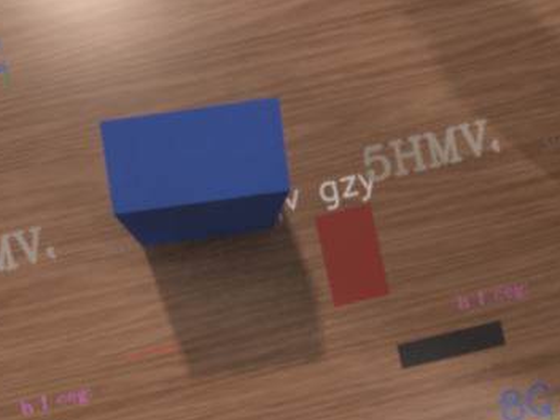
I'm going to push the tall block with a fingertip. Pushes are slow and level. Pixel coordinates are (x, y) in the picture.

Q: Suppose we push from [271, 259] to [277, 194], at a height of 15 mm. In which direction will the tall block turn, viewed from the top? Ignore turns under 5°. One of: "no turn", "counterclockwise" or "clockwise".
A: counterclockwise
